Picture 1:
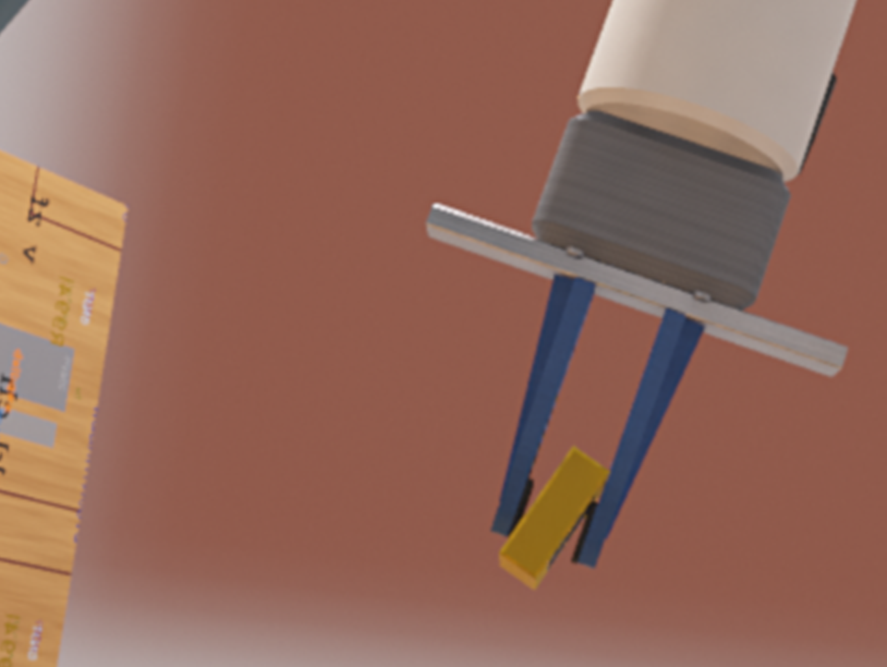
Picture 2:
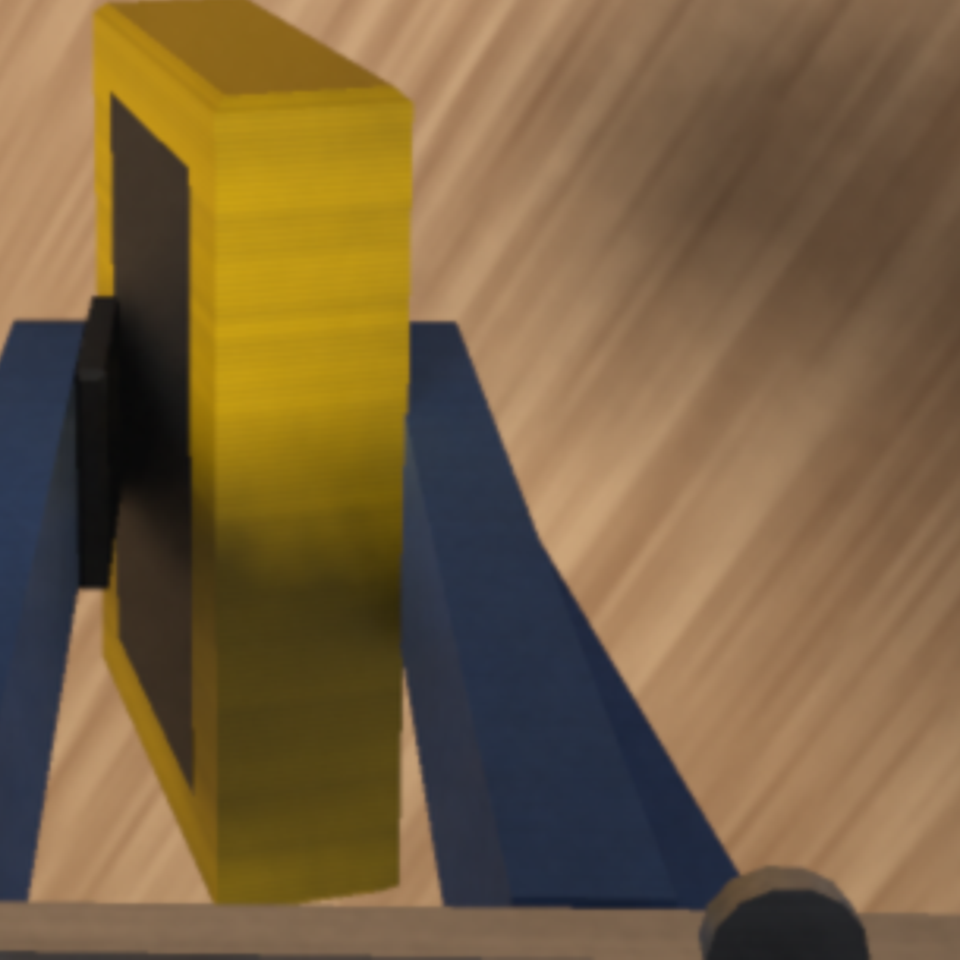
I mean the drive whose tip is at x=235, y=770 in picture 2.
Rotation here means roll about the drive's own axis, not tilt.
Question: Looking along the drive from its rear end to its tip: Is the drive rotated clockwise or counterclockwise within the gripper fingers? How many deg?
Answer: counterclockwise, 15°
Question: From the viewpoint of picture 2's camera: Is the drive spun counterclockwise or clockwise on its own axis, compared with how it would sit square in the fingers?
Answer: counterclockwise
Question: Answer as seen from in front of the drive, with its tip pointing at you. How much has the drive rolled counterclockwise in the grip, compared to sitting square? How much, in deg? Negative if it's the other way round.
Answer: -15
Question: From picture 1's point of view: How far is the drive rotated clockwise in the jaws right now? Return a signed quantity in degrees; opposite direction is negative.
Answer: 15
